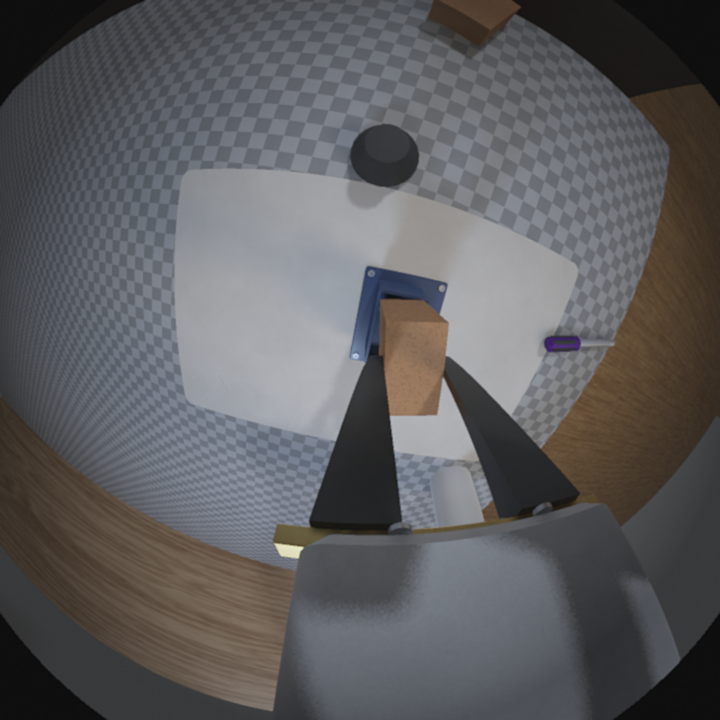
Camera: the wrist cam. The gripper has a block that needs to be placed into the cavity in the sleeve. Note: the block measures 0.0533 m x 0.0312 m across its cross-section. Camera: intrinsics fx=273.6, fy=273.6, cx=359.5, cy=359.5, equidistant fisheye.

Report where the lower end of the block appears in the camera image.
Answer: x=400, y=335
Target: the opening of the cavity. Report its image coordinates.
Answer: x=396, y=332
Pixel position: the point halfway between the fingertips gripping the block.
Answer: x=409, y=358
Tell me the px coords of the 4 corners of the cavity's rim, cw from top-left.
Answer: x=381, y=292, x=428, y=301, x=409, y=369, x=366, y=361
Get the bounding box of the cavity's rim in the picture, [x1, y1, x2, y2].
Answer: [366, 292, 428, 369]
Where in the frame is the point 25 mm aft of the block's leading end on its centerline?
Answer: x=404, y=346
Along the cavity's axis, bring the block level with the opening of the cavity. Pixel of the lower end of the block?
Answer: x=400, y=333
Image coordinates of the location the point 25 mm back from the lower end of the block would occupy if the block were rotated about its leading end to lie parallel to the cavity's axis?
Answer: x=404, y=350
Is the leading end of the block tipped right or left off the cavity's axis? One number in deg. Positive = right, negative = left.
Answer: -2
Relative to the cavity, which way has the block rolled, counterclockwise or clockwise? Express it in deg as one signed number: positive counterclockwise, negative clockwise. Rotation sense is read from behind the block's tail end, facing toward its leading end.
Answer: 10
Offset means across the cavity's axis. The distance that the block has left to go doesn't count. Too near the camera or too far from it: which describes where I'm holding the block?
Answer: Too far from it.
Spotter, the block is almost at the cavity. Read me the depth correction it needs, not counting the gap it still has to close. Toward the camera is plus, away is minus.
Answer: +1 mm
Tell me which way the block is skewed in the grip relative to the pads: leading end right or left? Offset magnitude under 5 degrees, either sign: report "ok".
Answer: ok
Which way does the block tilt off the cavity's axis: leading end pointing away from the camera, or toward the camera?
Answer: Away
